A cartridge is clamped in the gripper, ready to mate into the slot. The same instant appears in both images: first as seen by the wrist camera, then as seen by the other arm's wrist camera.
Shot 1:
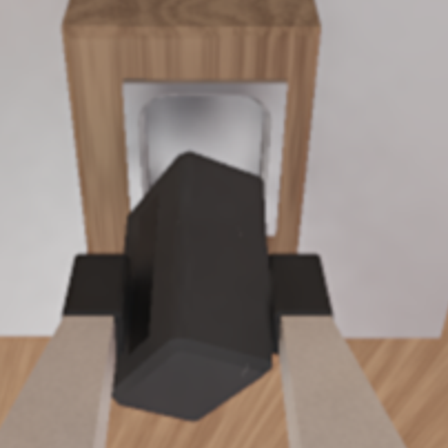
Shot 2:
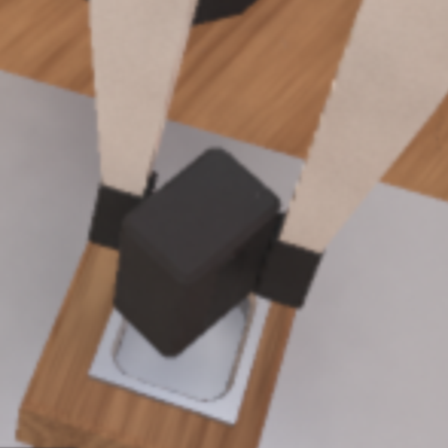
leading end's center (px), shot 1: (193, 195)
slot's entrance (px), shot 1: (204, 164)
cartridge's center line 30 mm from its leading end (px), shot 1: (189, 344)
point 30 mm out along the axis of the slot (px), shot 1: (204, 277)
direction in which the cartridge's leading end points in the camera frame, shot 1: [0.02, -0.74, 0.67]
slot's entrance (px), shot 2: (185, 326)
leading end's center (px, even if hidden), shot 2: (183, 296)
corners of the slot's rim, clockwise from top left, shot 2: (151, 254), (257, 288), (221, 403), (110, 366)
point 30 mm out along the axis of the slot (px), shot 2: (211, 237)
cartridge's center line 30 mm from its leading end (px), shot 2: (198, 229)
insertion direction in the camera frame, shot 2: [-0.03, 0.64, 0.77]
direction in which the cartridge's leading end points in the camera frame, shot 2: [0.06, 0.47, 0.88]
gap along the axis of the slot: 9.4 mm
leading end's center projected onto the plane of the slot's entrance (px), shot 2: (175, 323)
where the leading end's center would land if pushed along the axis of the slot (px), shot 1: (194, 164)

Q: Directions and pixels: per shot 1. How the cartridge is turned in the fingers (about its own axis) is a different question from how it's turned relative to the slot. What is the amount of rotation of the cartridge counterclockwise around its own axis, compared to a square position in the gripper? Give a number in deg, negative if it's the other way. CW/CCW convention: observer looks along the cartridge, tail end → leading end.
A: -29

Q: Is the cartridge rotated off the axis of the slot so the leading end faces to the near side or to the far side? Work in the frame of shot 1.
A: near side

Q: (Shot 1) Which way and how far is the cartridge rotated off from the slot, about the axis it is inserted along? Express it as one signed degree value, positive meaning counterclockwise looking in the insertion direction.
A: -29°

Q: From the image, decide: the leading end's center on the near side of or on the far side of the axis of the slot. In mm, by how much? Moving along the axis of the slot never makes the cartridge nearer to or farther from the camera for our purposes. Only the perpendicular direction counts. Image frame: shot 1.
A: 0.0 mm
